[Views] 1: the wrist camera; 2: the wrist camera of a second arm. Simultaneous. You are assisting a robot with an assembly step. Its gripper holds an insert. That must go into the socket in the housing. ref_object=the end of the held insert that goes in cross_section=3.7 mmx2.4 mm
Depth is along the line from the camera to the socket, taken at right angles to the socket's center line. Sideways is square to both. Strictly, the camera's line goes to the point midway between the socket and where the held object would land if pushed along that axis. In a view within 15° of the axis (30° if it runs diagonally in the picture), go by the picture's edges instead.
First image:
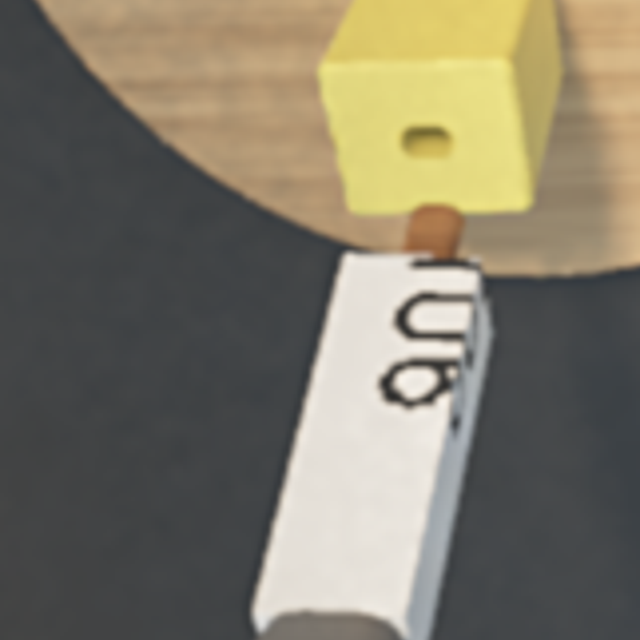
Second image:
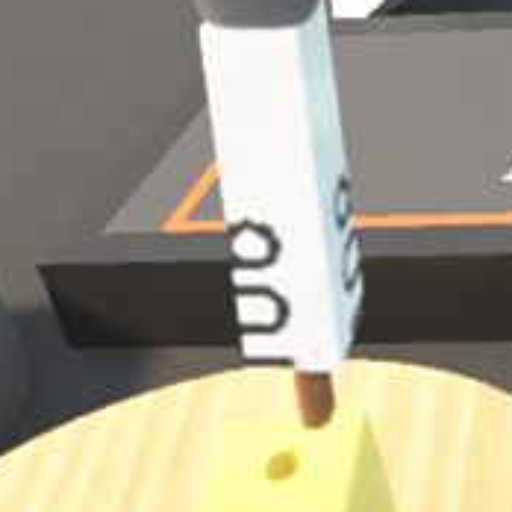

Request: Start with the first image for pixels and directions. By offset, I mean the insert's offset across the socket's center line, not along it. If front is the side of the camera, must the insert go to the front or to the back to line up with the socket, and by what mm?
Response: To the front, 2.9 mm.
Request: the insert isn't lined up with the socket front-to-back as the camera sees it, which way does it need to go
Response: forward, toward the camera
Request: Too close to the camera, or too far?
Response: Too far.
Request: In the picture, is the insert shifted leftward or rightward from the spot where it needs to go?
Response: It's shifted rightward.
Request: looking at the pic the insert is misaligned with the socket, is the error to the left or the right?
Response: to the right
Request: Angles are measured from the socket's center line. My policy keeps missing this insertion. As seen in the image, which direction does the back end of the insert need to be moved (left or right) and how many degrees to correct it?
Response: Left, 3 degrees
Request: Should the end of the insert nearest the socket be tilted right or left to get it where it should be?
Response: right
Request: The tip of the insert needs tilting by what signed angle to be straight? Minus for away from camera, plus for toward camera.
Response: -7°
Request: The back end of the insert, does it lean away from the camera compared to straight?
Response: Yes
